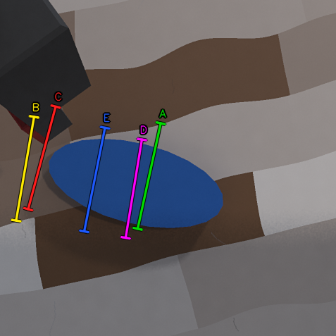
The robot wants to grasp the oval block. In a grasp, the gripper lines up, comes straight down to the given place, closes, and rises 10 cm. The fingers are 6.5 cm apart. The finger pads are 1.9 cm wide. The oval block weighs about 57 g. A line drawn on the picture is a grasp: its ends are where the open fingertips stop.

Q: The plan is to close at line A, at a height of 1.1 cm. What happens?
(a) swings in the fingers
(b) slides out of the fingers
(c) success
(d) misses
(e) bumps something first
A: c
